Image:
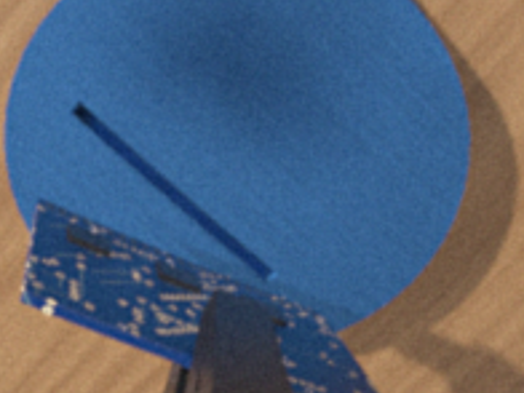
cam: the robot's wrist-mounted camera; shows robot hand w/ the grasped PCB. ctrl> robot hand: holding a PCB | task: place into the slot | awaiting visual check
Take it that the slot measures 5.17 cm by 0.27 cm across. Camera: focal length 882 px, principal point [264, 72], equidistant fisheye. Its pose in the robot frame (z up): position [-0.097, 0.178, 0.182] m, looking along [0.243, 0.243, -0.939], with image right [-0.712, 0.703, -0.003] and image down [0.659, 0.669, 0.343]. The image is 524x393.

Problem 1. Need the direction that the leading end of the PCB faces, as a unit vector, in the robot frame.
[0.30, 0.01, -0.95]
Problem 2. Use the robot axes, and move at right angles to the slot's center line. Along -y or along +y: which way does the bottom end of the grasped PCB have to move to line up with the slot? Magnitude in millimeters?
+y, 0.4 mm
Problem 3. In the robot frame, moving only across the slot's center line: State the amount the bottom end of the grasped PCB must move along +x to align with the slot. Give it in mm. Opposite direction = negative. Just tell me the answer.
6.8
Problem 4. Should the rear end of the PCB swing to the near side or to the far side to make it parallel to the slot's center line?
Far side
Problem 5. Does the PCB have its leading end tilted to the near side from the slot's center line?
No
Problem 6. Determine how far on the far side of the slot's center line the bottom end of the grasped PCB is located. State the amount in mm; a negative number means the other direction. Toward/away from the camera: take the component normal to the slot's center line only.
-5.9
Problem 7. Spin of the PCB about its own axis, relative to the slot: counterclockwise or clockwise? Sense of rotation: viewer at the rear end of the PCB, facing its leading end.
Counterclockwise
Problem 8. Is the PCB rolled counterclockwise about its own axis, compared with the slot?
Yes
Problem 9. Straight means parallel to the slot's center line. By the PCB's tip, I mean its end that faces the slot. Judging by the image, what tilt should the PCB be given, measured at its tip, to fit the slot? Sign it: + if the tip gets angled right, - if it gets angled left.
9°
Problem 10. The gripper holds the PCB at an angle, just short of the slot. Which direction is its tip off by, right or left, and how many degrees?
Left, 9 degrees
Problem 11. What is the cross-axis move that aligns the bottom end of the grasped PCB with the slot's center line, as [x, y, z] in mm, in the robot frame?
[6.8, 0.4, 0.0]
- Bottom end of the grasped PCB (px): [184, 263]
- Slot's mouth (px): [175, 197]
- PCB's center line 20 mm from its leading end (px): [201, 311]
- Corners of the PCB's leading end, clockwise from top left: [42, 198], [319, 312], [315, 320], [38, 207]
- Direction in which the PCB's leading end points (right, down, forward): [-0.21, -0.12, 0.97]
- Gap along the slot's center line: 31.6 mm
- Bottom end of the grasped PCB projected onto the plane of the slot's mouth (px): [198, 174]
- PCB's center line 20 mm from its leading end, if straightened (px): [172, 339]
